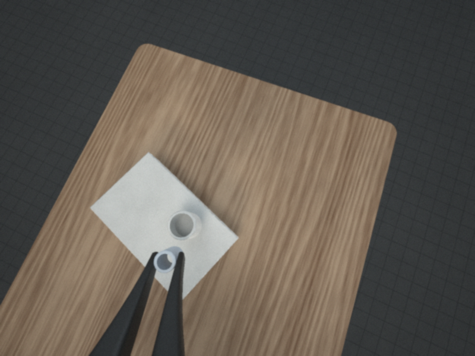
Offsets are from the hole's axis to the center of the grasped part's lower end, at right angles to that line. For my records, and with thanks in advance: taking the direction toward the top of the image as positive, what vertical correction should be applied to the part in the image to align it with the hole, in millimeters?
+15.8 mm
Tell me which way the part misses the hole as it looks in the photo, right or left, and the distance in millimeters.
Left, 2.5 millimeters
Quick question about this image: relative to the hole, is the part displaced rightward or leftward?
It's displaced leftward.
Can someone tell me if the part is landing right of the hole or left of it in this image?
It's landing left of it.
